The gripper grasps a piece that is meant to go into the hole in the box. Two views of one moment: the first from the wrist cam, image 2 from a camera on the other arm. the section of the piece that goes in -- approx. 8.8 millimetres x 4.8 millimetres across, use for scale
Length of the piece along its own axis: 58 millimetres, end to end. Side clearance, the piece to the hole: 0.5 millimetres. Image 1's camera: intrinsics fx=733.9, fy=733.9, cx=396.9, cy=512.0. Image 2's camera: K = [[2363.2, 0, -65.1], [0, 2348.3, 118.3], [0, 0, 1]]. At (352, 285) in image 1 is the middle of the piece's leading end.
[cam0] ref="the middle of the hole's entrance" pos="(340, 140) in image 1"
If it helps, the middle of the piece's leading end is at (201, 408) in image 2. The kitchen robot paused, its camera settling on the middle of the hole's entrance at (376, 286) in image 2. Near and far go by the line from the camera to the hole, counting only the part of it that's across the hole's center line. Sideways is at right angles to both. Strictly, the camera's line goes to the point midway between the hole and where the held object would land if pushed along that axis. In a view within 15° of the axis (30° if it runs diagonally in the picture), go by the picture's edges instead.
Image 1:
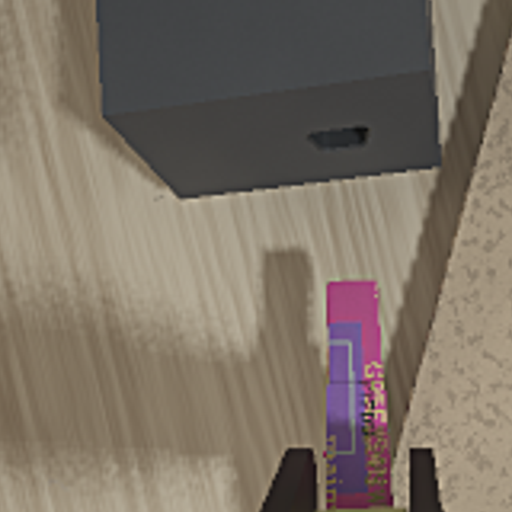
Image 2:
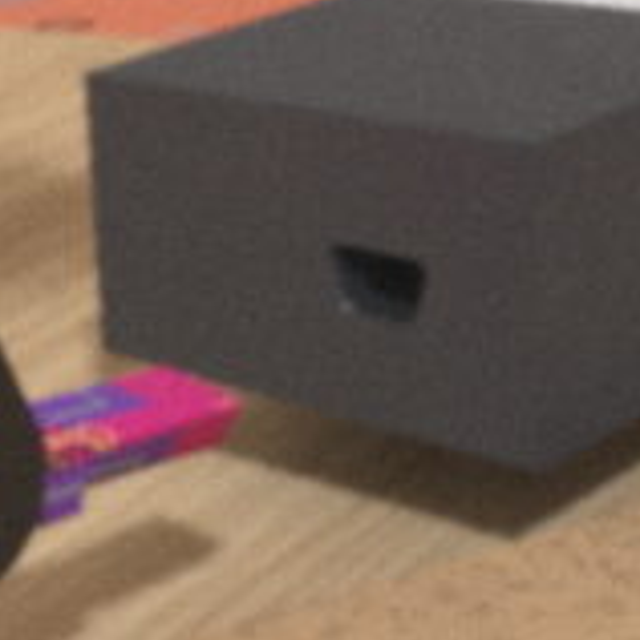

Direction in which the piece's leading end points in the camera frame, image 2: [0.74, -0.11, 0.67]
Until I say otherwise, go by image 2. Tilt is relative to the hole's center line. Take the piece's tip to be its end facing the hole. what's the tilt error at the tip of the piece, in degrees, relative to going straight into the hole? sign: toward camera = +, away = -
-3.3°
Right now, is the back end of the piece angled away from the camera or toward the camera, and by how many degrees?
Toward the camera, 3.3 degrees
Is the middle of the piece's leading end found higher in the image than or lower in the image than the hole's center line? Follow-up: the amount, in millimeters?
Lower, 3.1 mm
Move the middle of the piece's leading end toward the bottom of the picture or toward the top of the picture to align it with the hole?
Up
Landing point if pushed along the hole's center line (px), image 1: (344, 151)
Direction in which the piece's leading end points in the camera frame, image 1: [-0.05, -0.99, 0.15]
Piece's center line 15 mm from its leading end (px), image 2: (72, 445)
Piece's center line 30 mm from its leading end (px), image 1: (359, 457)
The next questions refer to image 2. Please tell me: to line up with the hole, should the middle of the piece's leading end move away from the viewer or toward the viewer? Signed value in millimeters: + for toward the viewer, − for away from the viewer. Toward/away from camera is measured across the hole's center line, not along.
+2.0
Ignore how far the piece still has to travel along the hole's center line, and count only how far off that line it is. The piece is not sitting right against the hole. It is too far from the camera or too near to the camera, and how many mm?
Too far from the camera, by 2.0 mm.
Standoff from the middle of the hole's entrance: 23.3 mm
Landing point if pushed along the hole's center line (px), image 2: (376, 326)
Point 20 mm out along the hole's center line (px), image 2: (227, 353)
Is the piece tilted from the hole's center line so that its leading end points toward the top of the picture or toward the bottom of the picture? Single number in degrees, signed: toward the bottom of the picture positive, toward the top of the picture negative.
+6.0
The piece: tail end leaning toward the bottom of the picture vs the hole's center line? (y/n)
No
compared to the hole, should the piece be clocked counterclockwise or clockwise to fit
counterclockwise
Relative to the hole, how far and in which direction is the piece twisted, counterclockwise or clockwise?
It's twisted 6.8° clockwise.
